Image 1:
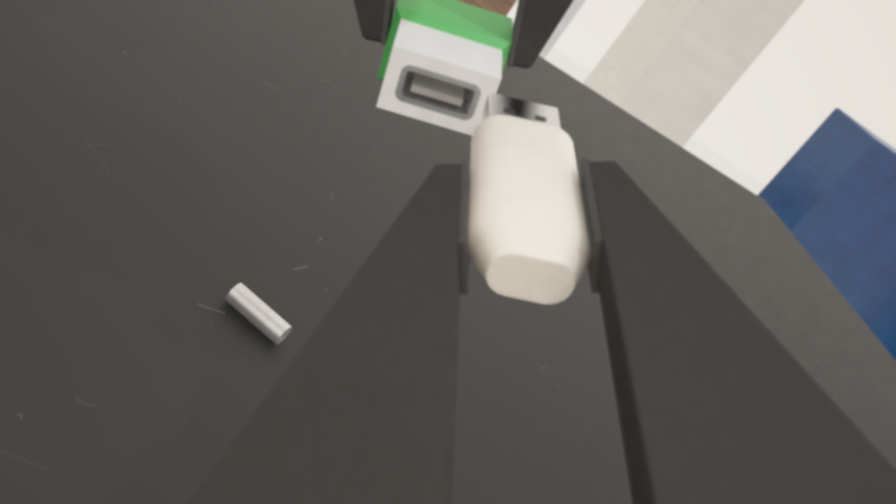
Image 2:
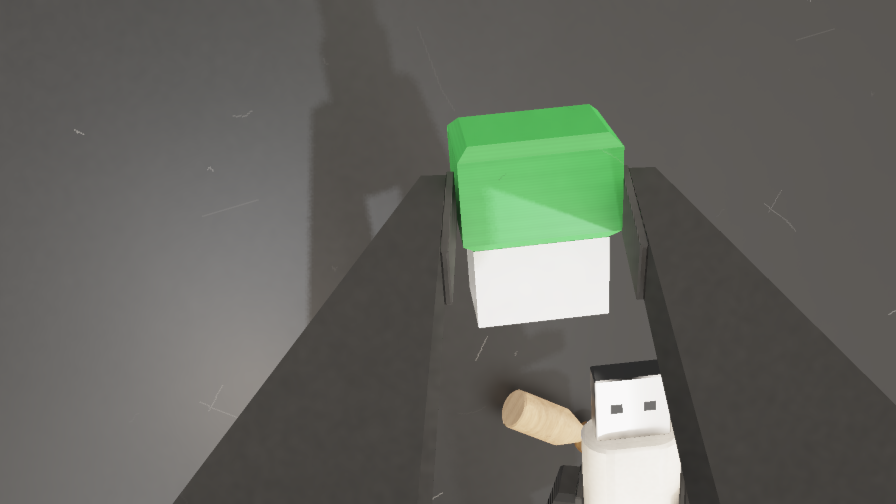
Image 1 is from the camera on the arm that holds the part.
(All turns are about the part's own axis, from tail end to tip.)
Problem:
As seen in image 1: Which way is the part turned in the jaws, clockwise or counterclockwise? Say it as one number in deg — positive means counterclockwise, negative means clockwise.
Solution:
-16
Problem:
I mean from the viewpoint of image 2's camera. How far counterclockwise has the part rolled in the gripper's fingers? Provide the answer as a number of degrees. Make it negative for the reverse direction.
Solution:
16
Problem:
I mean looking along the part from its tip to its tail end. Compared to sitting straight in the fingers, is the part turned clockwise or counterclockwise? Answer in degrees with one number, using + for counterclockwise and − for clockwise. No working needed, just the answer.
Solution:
16
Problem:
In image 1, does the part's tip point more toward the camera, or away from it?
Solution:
Away
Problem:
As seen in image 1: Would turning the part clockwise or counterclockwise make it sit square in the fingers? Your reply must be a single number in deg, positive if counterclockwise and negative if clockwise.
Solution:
16
